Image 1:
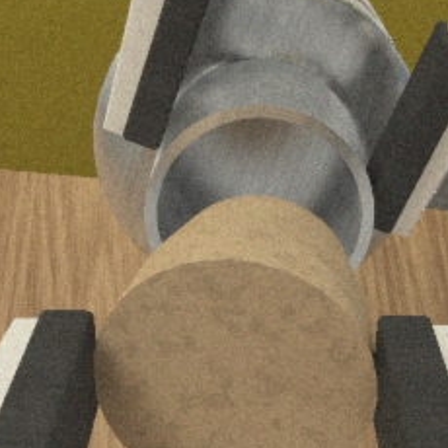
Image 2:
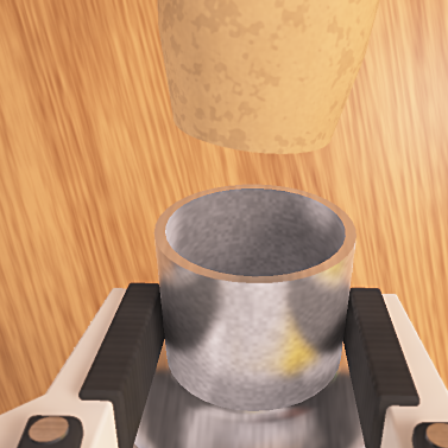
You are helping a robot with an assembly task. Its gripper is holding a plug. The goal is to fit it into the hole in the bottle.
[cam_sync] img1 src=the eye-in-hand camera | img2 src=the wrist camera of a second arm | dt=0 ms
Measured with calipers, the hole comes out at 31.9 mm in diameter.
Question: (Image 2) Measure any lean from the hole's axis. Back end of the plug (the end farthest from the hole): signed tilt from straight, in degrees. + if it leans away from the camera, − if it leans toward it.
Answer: 3°

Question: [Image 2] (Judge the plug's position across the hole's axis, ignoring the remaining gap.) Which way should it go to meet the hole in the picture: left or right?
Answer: Right

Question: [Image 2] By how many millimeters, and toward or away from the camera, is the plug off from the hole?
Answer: 2.0 mm away from the camera.

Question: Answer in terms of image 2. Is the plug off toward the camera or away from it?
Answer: away

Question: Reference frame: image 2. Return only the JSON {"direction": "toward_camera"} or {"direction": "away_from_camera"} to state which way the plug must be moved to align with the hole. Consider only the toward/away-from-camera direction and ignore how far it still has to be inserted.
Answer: {"direction": "toward_camera"}

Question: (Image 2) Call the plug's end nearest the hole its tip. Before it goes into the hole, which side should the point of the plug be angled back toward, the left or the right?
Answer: It should be angled back toward the right.
